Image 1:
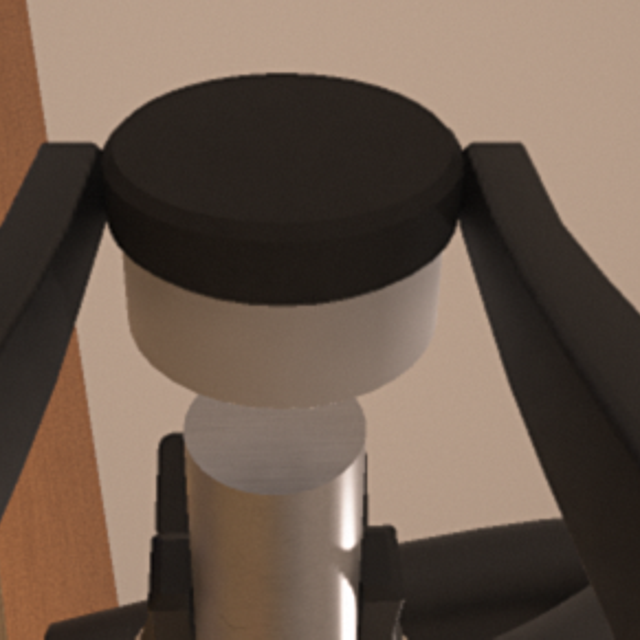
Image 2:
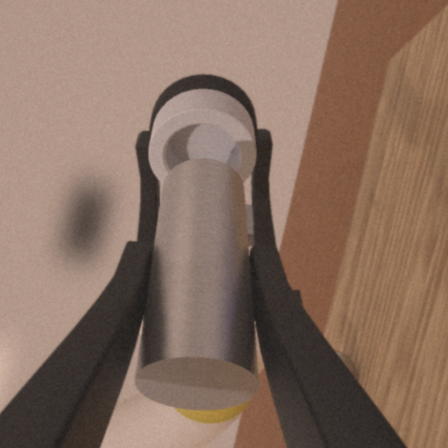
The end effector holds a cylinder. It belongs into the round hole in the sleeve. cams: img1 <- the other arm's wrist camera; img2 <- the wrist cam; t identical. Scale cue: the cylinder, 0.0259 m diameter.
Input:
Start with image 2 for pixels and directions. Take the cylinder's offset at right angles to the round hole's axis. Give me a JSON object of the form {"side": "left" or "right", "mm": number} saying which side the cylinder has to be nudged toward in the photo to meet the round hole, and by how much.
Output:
{"side": "left", "mm": 1}
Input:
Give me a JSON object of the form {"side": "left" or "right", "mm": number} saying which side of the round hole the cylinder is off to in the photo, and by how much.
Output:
{"side": "right", "mm": 1}
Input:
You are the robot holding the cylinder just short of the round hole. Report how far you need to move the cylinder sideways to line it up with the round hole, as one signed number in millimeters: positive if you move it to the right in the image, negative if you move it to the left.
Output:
-1 mm
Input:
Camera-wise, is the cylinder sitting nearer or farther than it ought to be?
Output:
nearer
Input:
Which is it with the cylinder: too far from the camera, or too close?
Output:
Too close to the camera, 3 mm.
